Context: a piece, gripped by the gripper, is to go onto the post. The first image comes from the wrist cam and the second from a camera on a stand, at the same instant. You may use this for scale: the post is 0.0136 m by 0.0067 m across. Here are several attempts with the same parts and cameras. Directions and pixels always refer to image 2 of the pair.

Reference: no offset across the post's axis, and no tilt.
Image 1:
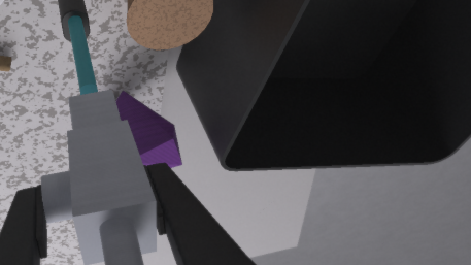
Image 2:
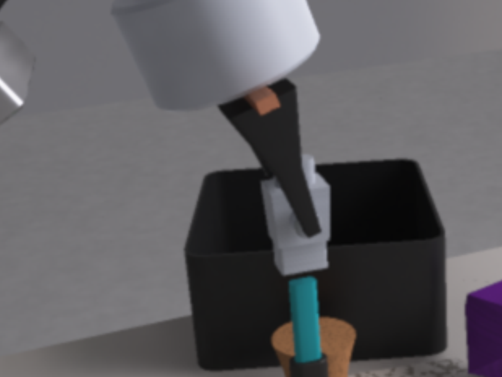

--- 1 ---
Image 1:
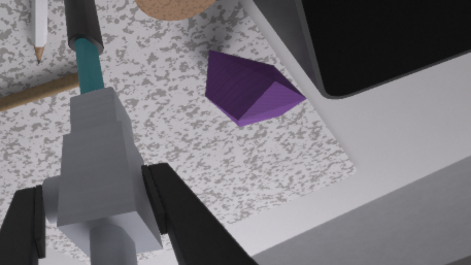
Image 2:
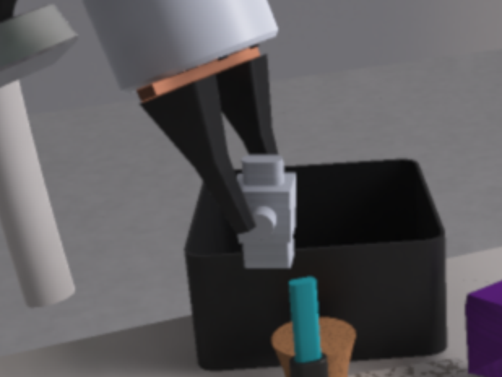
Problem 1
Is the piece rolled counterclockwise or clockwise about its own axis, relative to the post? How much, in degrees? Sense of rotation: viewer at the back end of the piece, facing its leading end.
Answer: clockwise, 22°
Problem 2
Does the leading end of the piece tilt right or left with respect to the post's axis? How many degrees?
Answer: left, 1°
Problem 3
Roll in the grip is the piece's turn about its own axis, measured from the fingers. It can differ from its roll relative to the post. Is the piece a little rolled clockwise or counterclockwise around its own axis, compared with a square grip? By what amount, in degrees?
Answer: counterclockwise, 16°
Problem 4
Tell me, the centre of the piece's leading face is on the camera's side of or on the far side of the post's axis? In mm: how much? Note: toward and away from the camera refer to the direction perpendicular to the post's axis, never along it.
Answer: far side, 9 mm
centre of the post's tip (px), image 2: [302, 281]

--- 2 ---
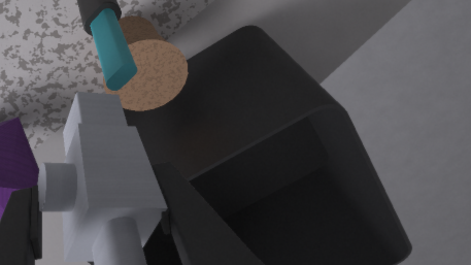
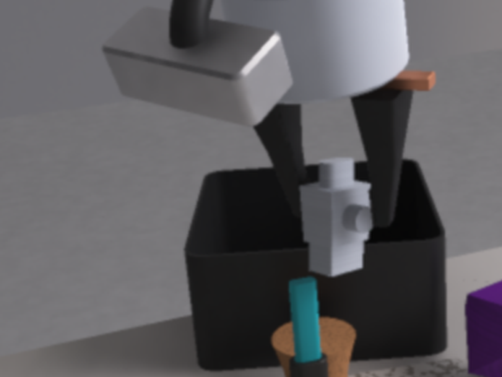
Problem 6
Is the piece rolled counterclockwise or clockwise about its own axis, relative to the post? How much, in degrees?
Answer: counterclockwise, 28°
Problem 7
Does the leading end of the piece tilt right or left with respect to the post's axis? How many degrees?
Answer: left, 4°
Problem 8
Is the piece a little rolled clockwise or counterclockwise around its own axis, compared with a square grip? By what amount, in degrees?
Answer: clockwise, 20°
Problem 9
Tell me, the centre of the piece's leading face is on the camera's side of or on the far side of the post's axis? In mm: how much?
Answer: far side, 4 mm
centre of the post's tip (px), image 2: [302, 281]
